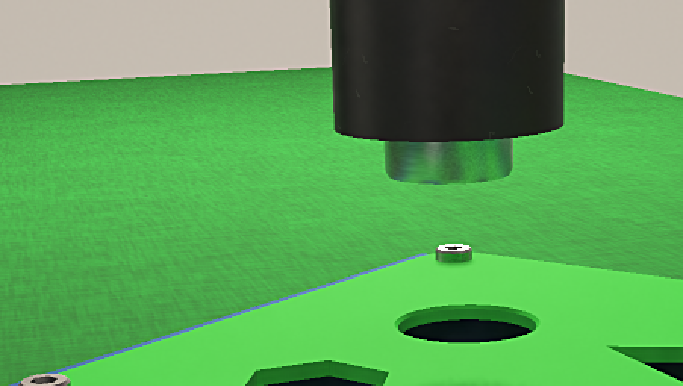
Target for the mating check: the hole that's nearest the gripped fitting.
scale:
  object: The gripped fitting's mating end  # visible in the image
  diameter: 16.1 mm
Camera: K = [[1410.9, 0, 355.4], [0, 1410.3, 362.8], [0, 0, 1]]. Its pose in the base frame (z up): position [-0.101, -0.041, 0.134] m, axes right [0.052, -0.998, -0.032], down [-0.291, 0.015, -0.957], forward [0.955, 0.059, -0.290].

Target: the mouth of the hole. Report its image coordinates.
(466, 322)

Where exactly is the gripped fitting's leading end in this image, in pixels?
(448, 173)

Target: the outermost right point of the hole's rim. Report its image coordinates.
(536, 321)

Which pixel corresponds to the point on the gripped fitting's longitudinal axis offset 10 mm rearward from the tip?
(447, 93)

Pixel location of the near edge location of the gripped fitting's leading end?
(448, 184)

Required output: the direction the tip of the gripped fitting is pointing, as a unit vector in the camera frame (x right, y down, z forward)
[0.03, 0.96, 0.29]

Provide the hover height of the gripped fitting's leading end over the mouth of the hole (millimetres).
20.6

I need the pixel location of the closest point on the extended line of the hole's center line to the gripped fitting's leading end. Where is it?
(465, 167)

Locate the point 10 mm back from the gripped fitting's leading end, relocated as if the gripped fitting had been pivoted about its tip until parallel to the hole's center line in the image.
(447, 93)

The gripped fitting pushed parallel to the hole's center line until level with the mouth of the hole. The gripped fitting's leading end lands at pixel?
(450, 332)

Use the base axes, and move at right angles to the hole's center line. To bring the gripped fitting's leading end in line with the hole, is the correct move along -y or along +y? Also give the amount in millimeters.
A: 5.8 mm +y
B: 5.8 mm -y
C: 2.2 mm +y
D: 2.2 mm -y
D

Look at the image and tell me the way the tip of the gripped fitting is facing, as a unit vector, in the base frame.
[0.00, 0.00, -1.00]

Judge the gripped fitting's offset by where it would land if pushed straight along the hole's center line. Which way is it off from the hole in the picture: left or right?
Left

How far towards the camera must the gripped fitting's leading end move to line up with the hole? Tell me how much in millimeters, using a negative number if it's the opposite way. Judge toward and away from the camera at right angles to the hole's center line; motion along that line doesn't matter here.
-4.7

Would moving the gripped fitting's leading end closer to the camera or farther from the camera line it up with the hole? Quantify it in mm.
4.7 mm farther

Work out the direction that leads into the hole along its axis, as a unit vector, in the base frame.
[0.00, 0.00, -1.00]
